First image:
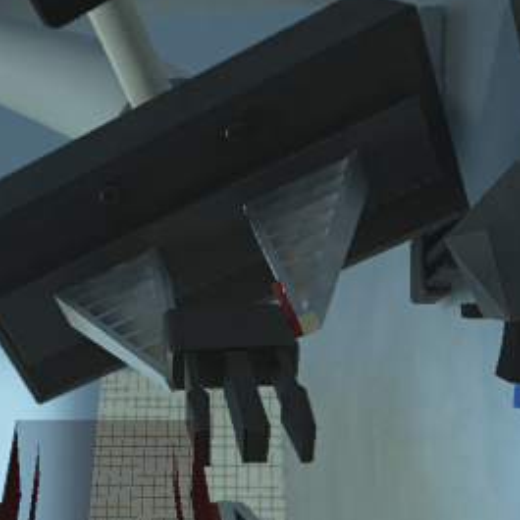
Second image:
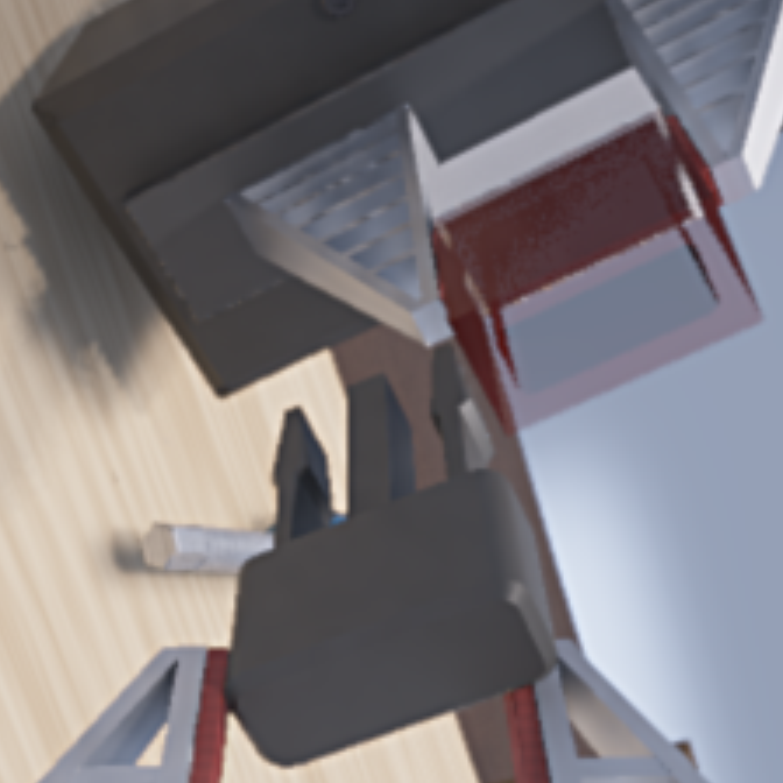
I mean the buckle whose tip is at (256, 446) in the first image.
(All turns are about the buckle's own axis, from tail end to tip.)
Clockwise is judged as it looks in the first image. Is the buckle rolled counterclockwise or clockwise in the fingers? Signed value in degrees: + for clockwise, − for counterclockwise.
24
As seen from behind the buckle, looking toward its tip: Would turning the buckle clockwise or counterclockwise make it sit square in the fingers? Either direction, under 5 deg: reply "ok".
Clockwise
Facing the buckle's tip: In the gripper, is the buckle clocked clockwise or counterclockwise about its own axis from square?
Clockwise
